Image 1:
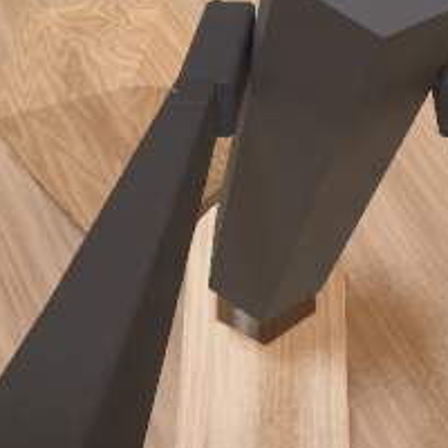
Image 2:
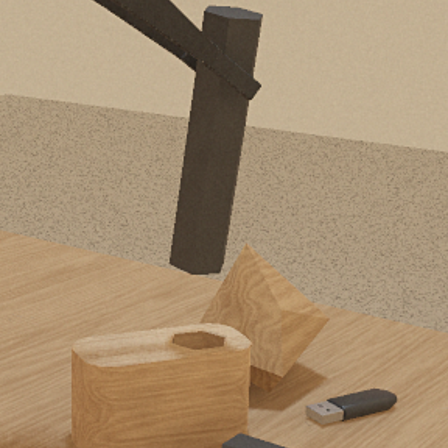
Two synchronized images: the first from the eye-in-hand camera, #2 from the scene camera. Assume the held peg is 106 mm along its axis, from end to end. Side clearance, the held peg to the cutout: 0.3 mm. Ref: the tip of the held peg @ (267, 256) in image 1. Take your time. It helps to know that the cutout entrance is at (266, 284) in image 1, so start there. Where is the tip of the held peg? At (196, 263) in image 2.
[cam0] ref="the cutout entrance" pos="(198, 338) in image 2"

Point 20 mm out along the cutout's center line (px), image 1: (261, 261)
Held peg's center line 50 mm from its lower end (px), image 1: (305, 151)
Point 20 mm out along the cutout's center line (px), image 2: (199, 293)
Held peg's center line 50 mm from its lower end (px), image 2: (213, 149)
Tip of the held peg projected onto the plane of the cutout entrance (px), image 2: (194, 341)
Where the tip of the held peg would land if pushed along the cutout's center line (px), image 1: (275, 296)
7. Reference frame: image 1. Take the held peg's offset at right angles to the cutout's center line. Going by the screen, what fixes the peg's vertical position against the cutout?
Bring it higher
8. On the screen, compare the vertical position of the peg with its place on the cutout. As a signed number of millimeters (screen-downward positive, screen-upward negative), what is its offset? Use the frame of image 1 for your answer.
+2.6 mm
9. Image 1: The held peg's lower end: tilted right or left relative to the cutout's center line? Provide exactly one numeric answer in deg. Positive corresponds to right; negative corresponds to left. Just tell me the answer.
-9
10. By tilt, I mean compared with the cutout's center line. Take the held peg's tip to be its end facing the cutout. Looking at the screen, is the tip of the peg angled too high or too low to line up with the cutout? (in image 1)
Too low
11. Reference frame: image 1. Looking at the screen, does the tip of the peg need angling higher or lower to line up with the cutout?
Higher
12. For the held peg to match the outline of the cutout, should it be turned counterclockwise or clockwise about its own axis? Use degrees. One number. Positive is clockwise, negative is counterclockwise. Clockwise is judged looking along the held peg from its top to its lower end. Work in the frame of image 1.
-3
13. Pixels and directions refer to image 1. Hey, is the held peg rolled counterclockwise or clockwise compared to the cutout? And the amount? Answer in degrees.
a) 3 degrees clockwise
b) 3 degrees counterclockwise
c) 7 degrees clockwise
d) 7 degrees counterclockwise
a
